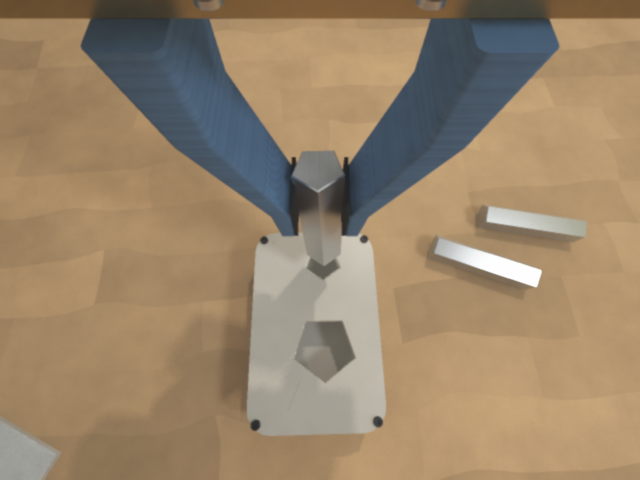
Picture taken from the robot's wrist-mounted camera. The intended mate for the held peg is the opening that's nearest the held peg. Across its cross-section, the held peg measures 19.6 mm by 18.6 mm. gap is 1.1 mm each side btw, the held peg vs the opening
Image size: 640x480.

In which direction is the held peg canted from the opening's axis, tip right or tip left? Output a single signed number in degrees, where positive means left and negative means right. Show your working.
Tip at (323, 250)
50 mm back along its center line: (320, 206)
If it were straight, that would be at (327, 212)
The difference has a component of 7.6 px left
At about 2.27 px/mm, that's 7.6 / 2.27 = 3.3 mm
Its top leans asin(3.3 / 50) = 4° that way, so its tip points right
Final answer: -4
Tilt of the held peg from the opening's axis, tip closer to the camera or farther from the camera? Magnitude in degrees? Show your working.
Tip at (323, 250)
50 mm back along its center line: (320, 206)
If it were straight, that would be at (327, 212)
The difference has a component of 6.3 px farther from the camera
At about 2.04 px/mm, that's 6.3 / 2.04 = 3.1 mm
Its top leans asin(3.1 / 50) = 4° that way, so its tip points closer to the camera
Final answer: 4 deg closer
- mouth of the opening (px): (322, 262)
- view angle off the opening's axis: 17 deg
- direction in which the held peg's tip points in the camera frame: [0.04, 0.42, 0.91]
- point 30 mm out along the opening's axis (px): (324, 247)
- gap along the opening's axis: 25.7 mm
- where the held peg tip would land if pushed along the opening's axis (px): (322, 262)
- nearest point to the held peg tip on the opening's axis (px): (323, 249)
